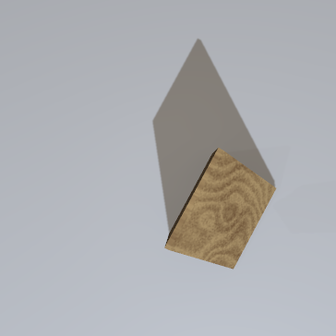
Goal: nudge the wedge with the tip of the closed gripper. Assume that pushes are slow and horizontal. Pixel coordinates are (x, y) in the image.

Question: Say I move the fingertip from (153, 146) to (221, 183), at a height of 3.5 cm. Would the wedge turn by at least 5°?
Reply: Yes
